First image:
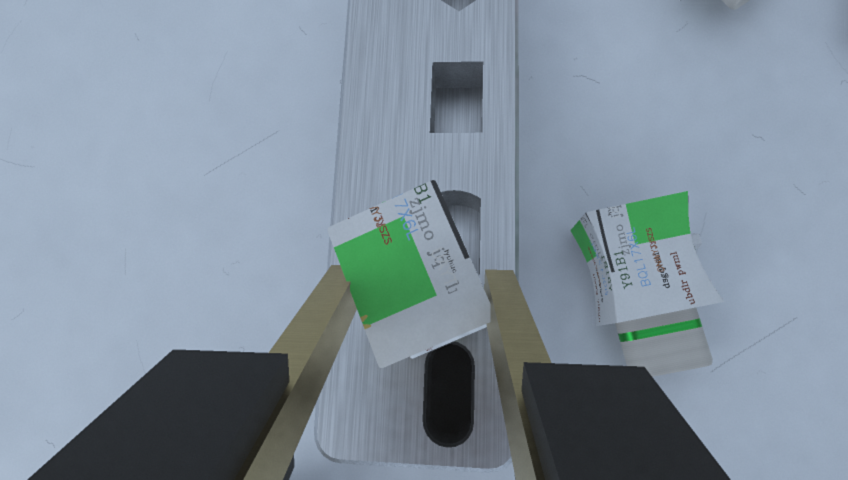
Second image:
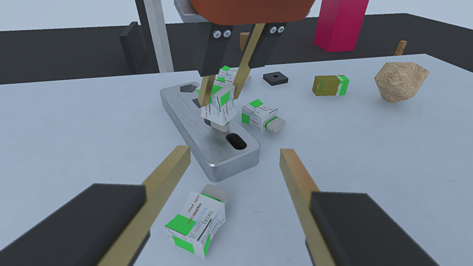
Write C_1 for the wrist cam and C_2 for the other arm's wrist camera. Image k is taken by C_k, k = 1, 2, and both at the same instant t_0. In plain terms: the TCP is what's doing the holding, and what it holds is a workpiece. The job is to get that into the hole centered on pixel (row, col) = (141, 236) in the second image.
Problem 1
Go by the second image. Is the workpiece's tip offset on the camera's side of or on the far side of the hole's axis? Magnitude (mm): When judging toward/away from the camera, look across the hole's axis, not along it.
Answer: 28 mm to the far side
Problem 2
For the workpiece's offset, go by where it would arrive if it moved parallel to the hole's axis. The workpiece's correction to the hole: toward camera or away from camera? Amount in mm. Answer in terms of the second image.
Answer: Toward camera, 28 mm.
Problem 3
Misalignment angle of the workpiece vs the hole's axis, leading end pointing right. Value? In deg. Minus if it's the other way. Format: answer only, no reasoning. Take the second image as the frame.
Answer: 2
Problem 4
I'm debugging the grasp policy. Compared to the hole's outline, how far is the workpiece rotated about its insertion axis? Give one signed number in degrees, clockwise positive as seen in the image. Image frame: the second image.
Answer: -25°
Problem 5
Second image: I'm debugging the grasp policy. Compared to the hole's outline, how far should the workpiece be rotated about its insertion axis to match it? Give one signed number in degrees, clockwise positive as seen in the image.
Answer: 25°
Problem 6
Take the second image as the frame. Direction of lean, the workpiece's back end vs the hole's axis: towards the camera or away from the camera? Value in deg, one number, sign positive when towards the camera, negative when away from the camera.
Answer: 3
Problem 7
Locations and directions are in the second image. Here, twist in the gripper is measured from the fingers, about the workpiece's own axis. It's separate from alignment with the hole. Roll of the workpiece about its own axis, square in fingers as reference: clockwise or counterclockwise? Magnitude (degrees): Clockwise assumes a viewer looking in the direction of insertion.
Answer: 25° counterclockwise
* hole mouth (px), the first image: x=448, y=393
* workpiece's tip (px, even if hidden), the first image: x=439, y=290
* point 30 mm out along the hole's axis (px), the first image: x=444, y=403
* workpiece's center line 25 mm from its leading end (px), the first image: x=429, y=284
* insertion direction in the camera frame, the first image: [0.09, 0.21, 0.97]
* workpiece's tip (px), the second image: x=220, y=127
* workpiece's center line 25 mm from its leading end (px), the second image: x=218, y=111
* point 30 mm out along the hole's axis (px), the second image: x=236, y=120
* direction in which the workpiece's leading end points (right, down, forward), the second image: [0.04, 0.75, 0.66]
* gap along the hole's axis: 1 mm
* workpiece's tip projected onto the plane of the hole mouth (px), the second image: x=220, y=127
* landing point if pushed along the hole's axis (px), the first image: x=439, y=291
